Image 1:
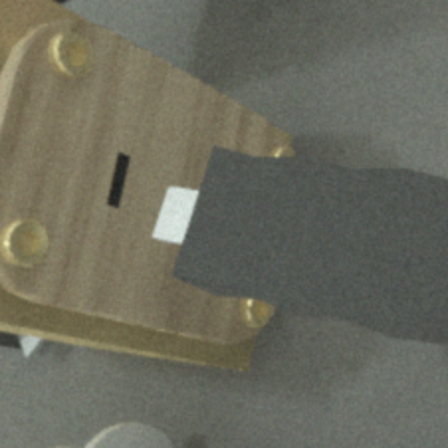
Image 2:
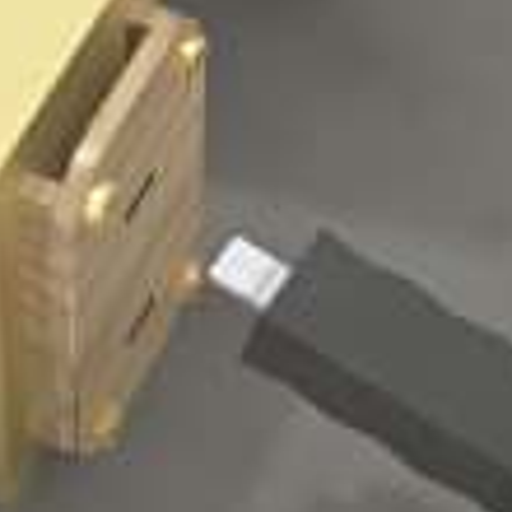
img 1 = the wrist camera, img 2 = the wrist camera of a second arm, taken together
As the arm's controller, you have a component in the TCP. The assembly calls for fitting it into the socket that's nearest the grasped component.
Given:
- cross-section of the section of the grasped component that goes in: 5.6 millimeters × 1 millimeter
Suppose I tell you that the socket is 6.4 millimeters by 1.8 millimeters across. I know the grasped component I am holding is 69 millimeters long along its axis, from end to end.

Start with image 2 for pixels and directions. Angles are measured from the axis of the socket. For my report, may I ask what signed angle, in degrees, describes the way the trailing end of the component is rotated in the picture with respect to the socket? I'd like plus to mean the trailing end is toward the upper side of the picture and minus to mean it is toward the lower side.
-13°
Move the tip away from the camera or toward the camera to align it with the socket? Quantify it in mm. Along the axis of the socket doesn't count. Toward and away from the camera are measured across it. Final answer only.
away, 3.5 mm
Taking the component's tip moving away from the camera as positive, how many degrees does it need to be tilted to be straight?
7°
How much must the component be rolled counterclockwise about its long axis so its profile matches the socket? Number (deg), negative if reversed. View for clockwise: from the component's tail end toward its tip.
3
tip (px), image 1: (163, 213)
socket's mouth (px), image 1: (118, 180)
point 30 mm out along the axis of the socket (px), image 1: (318, 162)
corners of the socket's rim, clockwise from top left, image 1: (118, 151), (130, 156), (118, 209), (106, 204)
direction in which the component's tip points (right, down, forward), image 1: [-0.86, -0.16, 0.48]
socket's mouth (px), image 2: (139, 196)
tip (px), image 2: (221, 257)
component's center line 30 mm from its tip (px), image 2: (489, 422)
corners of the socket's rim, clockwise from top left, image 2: (152, 168), (152, 180), (126, 225), (126, 213)
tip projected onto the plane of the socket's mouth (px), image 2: (120, 222)
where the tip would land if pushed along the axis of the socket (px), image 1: (102, 215)
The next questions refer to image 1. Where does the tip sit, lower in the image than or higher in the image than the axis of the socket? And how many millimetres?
lower, 3.9 mm
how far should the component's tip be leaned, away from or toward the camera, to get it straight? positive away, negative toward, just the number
+10°
